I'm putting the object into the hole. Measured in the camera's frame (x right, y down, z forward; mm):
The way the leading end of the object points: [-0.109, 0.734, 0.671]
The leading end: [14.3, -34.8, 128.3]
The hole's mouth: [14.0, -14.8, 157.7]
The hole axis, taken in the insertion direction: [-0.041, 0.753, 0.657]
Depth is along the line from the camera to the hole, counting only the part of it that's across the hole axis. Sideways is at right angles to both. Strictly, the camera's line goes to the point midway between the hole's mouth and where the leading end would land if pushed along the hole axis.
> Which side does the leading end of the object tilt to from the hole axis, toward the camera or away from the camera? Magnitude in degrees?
0.8° away
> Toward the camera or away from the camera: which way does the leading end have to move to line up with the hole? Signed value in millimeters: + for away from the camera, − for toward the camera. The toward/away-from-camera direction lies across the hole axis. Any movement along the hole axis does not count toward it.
9.2
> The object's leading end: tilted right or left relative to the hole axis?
left
